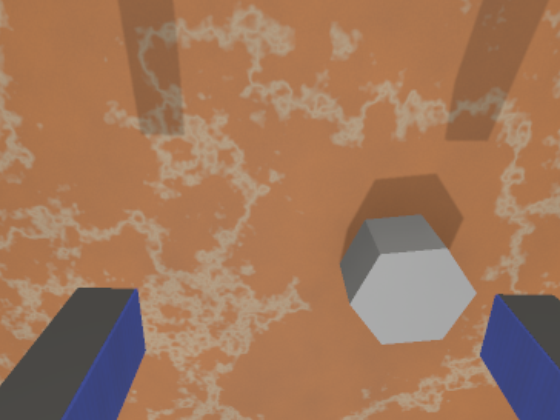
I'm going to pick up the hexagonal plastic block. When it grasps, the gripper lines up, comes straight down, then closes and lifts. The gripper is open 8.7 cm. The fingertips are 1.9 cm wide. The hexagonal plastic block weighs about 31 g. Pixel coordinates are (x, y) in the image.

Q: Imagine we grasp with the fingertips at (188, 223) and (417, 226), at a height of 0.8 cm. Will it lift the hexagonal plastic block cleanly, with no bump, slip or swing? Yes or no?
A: No
